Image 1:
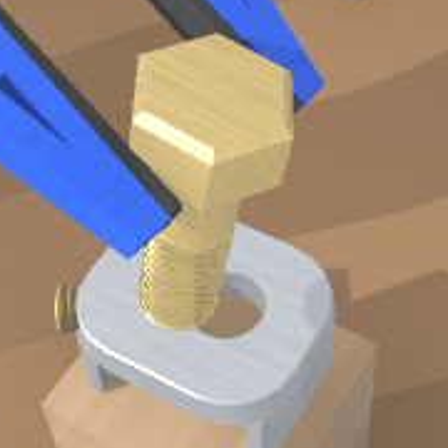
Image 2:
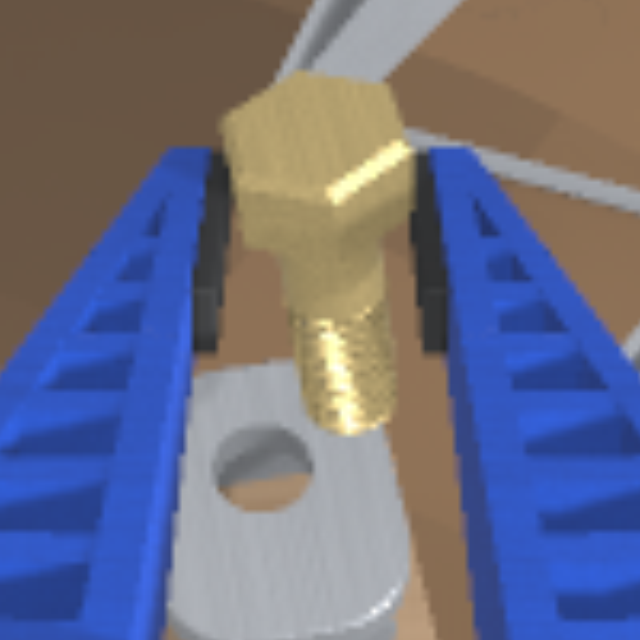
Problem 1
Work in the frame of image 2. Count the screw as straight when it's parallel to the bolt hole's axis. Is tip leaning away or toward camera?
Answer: toward
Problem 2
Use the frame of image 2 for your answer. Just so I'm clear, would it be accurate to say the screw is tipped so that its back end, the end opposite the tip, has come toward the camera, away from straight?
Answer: No
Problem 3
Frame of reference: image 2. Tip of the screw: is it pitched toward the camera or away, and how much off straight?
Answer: Toward, 9°
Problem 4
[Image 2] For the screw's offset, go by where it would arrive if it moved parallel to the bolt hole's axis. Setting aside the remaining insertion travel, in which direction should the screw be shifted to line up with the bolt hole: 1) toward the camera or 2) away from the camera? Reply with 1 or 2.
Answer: 1
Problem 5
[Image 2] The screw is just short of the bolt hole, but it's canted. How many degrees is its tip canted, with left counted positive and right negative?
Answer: -6°
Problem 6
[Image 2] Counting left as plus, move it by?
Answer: 11.3 mm
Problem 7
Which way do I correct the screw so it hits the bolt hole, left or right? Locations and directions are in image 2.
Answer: left
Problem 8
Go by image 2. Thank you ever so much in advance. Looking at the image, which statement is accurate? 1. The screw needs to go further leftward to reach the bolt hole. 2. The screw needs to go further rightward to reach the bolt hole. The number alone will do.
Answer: 1
